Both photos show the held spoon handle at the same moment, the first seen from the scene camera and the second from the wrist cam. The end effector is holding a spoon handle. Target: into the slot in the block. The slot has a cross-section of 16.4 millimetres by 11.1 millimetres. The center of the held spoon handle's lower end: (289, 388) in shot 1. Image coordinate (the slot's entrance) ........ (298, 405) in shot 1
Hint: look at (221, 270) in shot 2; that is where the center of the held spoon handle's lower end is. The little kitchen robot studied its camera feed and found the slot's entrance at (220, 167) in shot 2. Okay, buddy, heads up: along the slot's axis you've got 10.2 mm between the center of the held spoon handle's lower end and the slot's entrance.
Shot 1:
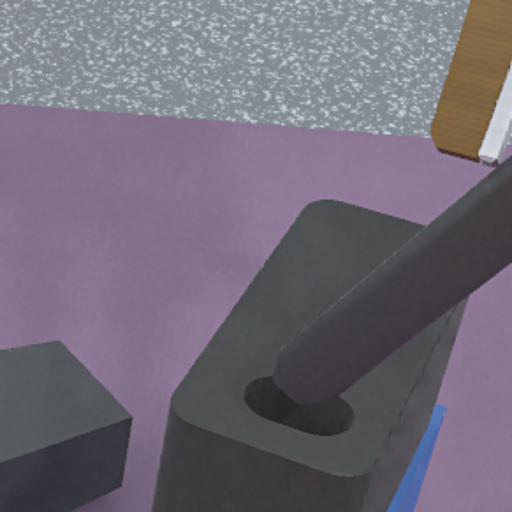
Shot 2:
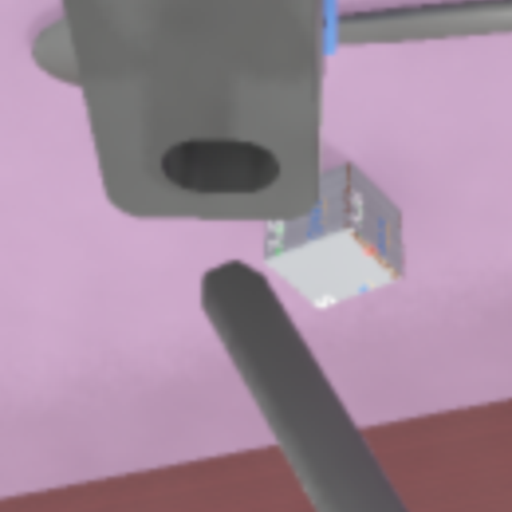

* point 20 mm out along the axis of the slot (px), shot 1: (326, 293)
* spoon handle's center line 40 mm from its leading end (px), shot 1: (498, 220)
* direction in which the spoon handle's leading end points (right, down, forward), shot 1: [-0.43, 0.49, 0.76]
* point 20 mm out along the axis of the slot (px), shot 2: (208, 283)
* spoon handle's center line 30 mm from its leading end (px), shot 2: (320, 440)
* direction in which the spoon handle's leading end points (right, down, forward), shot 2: [-0.48, -0.72, 0.50]
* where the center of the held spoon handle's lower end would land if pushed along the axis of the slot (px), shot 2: (226, 214)
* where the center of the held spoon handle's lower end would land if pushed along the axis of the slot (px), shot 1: (275, 444)

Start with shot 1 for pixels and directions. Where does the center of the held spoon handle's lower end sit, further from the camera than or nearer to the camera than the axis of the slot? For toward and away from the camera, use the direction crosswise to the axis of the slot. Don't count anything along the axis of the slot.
nearer

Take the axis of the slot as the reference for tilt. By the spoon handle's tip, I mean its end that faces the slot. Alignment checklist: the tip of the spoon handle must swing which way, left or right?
right

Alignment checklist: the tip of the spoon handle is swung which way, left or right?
left

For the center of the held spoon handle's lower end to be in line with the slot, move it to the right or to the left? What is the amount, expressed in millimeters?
right, 1.8 mm

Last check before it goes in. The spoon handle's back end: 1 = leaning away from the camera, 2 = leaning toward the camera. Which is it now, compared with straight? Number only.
2

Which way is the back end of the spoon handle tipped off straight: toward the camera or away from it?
The back end is tipped toward the camera.
